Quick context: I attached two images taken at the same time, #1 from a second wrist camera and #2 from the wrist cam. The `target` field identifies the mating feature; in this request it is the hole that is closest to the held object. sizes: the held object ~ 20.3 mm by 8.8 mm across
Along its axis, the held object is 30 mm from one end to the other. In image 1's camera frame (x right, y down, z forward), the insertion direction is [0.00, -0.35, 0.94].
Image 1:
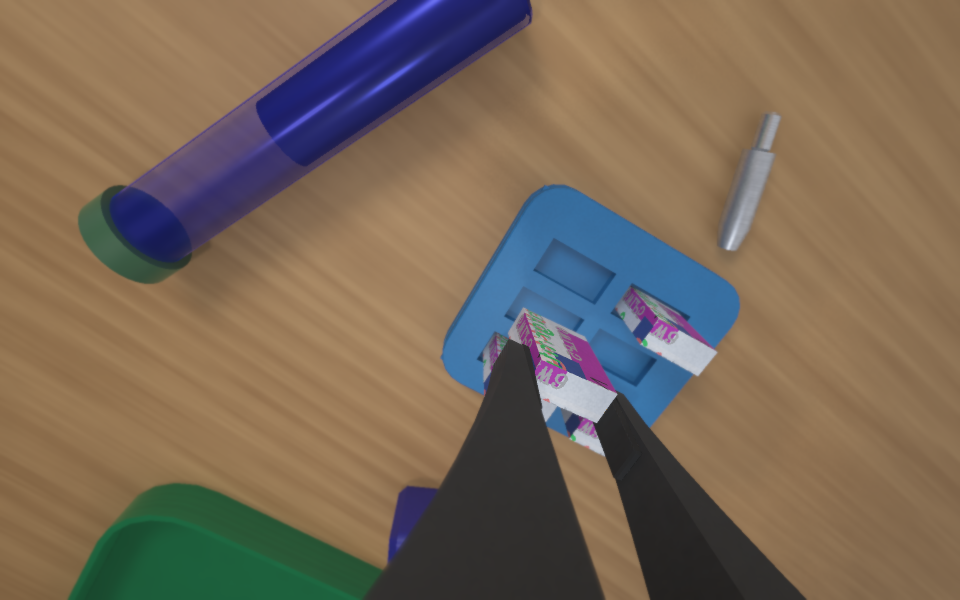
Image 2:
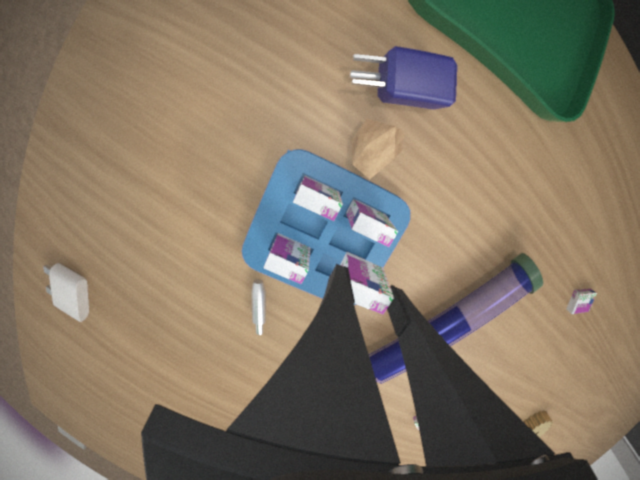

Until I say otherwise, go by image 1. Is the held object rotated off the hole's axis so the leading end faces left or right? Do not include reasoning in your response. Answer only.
left

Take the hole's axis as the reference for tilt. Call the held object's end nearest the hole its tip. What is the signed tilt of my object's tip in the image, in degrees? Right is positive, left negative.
-2°

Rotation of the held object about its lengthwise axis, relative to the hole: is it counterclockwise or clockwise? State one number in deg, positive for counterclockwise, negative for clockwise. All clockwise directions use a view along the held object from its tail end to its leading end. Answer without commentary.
2

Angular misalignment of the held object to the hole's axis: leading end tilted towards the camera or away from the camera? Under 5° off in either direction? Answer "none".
none

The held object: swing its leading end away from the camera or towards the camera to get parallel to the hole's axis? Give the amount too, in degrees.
away, 3°

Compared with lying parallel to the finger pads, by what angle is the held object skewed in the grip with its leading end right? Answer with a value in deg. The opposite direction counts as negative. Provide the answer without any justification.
-3

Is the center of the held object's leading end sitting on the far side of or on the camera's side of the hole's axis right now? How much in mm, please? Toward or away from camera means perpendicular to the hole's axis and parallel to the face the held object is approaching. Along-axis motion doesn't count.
camera's side, 4.6 mm

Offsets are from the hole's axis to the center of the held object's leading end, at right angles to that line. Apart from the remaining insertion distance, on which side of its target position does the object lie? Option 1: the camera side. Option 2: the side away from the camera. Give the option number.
1
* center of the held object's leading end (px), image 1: (546,334)
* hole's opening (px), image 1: (544,318)
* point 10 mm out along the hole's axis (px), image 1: (548,330)
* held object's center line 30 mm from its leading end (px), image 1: (570,392)
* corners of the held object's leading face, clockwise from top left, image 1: (523,307), (584,336), (568,361), (507,333)
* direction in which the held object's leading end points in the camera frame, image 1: [-0.05, -0.38, 0.92]
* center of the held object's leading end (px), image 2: (361,267)
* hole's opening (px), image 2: (352,243)
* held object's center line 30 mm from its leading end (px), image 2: (366,297)
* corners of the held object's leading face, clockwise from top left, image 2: (346,251), (383,267), (375,281), (339,266)
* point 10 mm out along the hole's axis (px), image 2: (353,250)
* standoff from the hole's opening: 22.2 mm
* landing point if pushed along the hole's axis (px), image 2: (356,250)
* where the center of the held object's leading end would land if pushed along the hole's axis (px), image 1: (537,306)

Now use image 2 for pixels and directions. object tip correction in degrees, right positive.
-3
